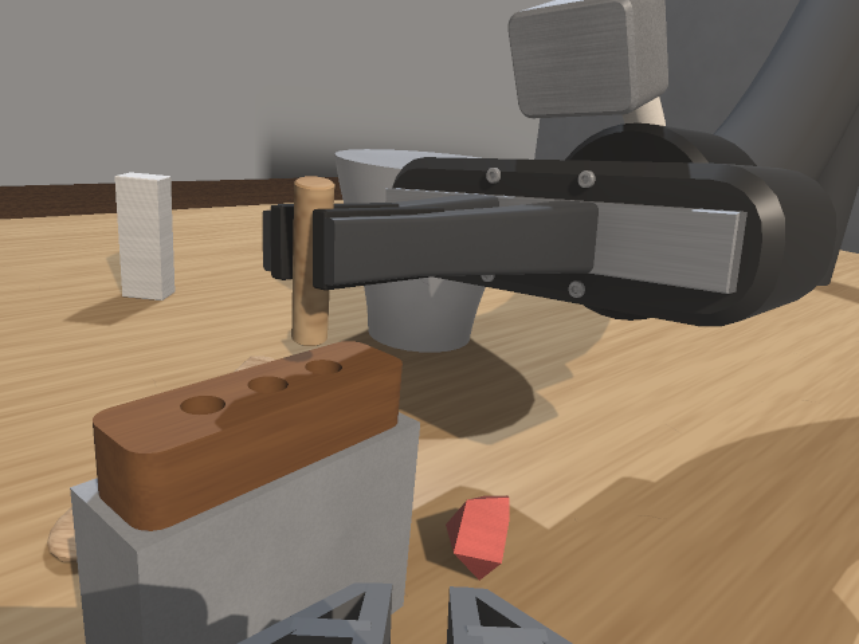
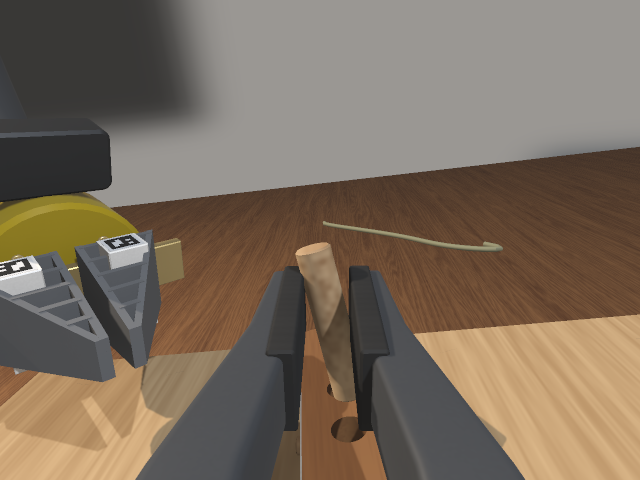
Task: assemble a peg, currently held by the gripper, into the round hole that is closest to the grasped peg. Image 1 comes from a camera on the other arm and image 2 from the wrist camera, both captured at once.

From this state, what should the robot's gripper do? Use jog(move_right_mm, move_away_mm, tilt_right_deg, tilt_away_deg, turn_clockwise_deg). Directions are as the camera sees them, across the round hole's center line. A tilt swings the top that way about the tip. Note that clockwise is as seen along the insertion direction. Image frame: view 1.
jog(3.6, 1.1, 0, 9, 0)

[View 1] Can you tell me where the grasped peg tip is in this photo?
x=309, y=338

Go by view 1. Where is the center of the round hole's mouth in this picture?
x=323, y=366

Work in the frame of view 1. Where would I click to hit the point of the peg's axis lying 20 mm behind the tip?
x=312, y=261

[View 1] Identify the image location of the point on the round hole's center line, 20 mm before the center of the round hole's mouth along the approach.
x=326, y=288

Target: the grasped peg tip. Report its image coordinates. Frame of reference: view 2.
x=350, y=392

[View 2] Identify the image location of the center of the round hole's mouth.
x=348, y=428

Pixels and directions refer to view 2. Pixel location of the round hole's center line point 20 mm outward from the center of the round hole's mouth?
x=340, y=358

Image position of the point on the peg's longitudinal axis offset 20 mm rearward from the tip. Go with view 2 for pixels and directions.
x=331, y=319

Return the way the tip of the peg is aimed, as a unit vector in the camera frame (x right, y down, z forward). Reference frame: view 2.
[0.25, 0.95, 0.19]

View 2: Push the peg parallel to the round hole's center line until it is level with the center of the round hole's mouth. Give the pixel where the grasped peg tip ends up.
x=353, y=418

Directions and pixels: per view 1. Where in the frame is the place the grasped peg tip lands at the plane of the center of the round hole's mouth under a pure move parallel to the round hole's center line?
x=308, y=368

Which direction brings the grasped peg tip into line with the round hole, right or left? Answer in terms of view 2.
Left

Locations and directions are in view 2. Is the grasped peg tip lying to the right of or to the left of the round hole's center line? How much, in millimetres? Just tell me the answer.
1.5 mm right

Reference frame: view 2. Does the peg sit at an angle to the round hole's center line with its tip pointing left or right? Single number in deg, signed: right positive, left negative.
7.1
